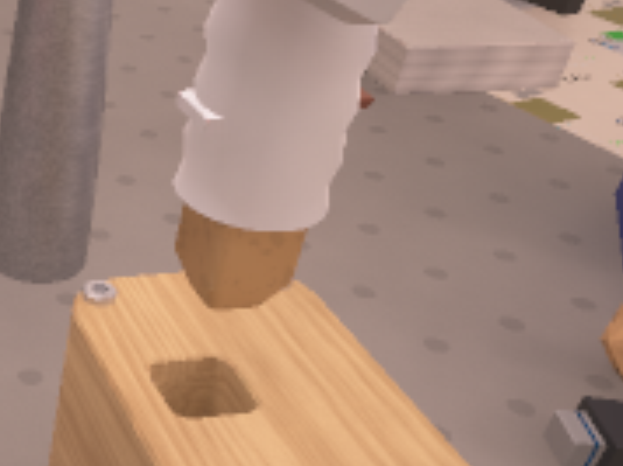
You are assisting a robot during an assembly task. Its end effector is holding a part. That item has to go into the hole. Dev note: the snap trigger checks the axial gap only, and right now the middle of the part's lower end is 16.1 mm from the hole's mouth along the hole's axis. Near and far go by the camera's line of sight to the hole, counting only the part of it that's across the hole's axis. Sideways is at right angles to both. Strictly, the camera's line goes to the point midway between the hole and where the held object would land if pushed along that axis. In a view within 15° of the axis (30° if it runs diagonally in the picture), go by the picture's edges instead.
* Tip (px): [224, 292]
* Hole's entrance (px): [201, 384]
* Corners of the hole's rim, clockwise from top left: [143, 361], [224, 353], [263, 408], [177, 417]
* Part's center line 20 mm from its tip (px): [257, 159]
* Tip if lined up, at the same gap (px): [225, 292]
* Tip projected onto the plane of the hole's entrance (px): [201, 384]
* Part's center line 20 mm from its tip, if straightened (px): [258, 159]
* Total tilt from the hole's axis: 0 degrees
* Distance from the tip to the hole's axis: 0.1 mm
